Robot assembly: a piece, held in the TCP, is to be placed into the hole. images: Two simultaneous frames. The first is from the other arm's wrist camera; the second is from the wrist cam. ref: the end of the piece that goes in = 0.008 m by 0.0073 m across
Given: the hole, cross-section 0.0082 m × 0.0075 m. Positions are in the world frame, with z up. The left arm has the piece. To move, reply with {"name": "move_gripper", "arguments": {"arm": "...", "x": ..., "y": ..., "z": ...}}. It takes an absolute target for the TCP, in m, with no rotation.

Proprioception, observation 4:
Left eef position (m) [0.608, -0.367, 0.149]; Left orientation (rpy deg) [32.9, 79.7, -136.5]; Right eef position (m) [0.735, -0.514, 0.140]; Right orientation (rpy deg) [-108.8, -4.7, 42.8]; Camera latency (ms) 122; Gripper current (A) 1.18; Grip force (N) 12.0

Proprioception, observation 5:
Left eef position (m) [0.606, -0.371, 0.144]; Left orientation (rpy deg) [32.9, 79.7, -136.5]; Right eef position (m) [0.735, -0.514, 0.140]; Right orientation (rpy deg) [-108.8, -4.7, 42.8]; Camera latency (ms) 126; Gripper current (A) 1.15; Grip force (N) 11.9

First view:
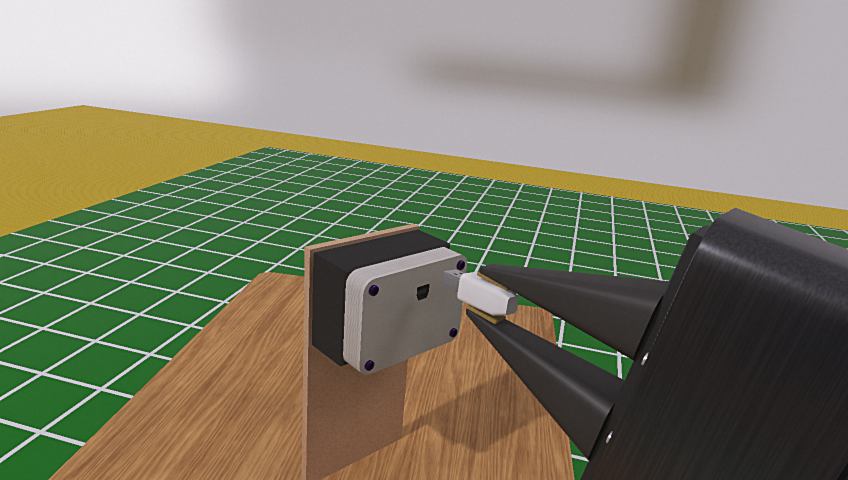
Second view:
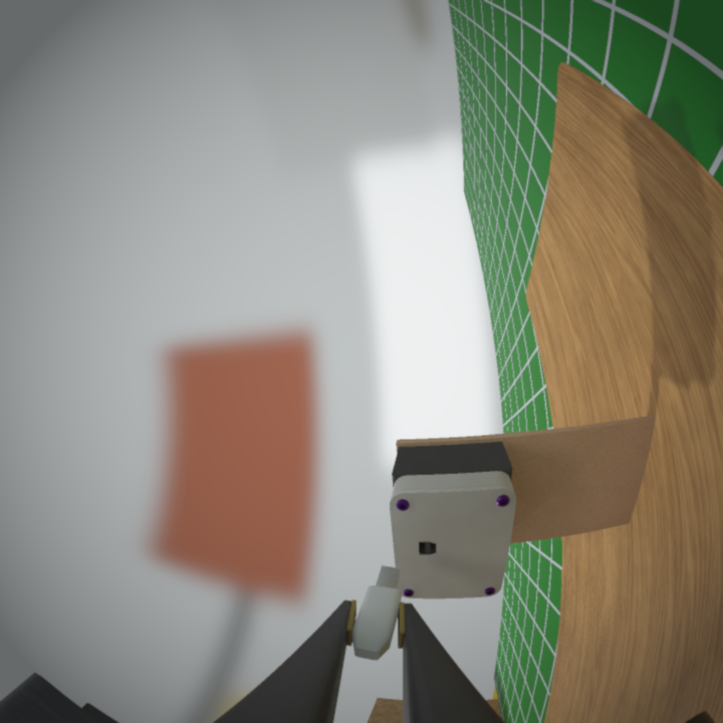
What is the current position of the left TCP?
[0.606, -0.371, 0.144]
